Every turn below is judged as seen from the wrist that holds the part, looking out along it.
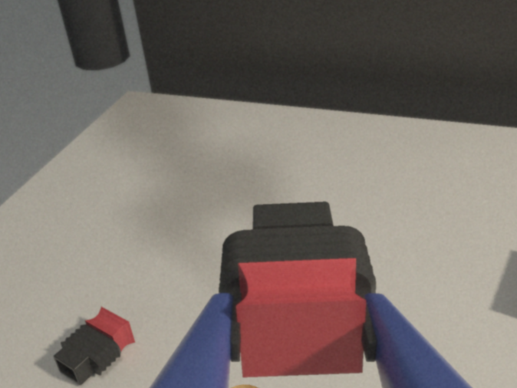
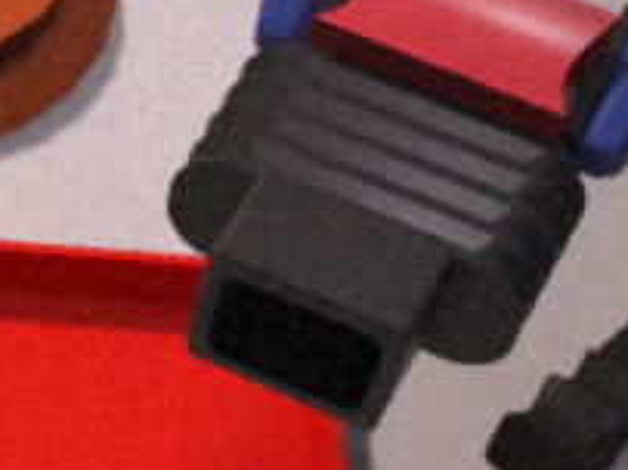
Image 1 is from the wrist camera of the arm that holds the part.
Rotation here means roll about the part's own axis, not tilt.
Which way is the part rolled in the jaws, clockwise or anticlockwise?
Anticlockwise
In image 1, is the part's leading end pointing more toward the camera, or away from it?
Away
